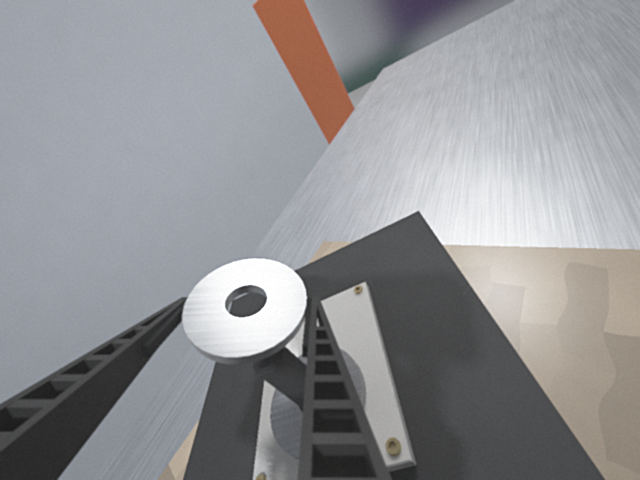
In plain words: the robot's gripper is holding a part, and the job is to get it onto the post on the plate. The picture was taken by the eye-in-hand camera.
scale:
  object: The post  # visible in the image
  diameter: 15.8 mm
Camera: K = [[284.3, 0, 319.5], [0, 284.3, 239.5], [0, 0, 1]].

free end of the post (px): (265, 354)
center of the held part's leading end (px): (248, 308)
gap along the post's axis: 14.0 mm
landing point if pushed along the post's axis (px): (267, 325)
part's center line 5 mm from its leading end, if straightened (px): (241, 301)

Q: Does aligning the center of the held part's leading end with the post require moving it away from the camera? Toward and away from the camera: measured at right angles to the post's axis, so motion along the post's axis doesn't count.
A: no

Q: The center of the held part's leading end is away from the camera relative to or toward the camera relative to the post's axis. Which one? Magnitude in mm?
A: away, 12.4 mm

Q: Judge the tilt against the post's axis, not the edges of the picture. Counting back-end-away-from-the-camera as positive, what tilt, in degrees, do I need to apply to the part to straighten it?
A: 24 degrees

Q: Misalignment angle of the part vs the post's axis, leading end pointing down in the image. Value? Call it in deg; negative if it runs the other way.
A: 18

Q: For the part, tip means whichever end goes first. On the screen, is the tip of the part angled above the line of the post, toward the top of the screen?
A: No
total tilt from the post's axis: 30°
